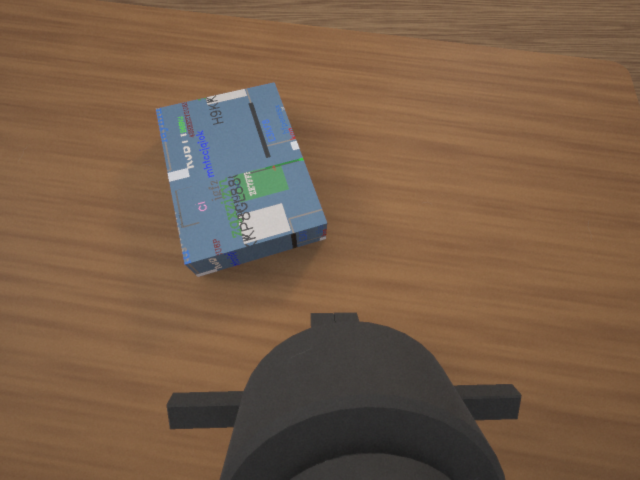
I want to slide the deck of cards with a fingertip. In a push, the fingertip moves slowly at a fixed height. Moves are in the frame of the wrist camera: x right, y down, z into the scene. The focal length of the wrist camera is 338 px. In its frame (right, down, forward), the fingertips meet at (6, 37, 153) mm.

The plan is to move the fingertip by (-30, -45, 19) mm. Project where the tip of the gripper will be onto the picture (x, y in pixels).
(272, 223)

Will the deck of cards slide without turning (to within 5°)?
Yes.

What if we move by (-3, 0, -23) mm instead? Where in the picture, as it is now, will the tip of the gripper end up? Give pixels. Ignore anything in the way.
(327, 335)

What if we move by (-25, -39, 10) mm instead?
(281, 235)

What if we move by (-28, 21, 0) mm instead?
(271, 368)

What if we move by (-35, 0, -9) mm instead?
(253, 326)

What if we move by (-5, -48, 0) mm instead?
(321, 214)
